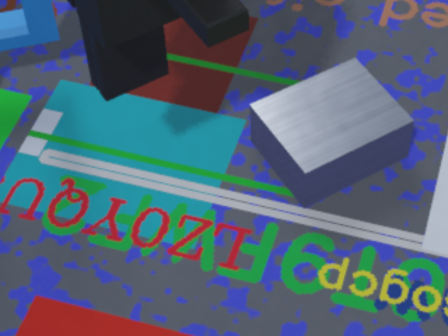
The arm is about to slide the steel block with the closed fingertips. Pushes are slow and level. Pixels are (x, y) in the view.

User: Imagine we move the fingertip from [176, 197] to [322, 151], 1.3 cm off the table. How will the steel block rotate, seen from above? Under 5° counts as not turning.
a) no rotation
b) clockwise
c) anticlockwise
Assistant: c
